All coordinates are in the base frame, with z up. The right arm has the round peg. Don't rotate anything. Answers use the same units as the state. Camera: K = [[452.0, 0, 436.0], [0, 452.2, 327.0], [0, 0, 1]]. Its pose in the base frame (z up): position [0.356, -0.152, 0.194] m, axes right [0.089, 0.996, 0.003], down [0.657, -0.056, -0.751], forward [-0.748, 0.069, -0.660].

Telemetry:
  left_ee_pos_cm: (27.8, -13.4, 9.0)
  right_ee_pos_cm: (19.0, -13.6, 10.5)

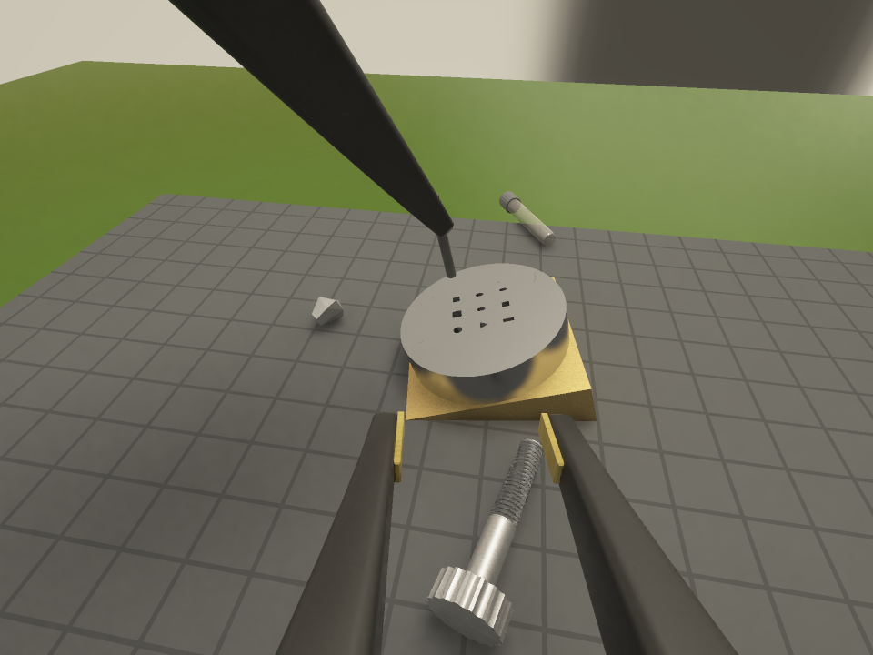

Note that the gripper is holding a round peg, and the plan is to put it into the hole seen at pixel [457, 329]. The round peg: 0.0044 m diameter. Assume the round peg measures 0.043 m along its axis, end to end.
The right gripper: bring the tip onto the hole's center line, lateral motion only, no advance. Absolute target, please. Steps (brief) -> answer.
Now at (19.0, -13.6, 10.5)
Move by (-1.4, -0.6, -0.2)
x: 19.0 - 1.4 = 17.6
y: -13.6 - 0.6 = -14.2
z: 10.5 - 0.2 = 10.3
Answer: (17.6, -14.2, 10.3)
